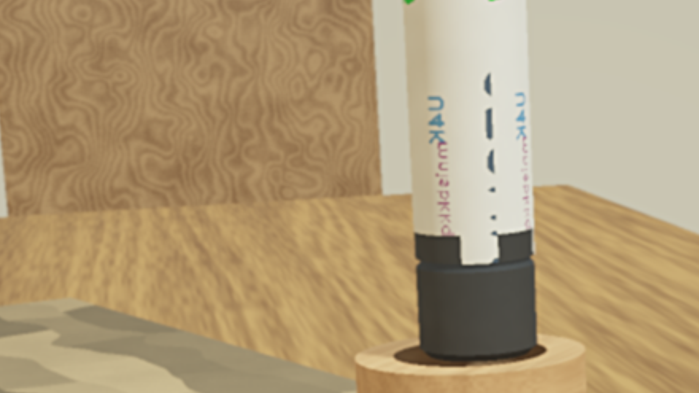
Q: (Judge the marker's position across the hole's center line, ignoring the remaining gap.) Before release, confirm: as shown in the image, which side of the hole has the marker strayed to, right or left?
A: Right
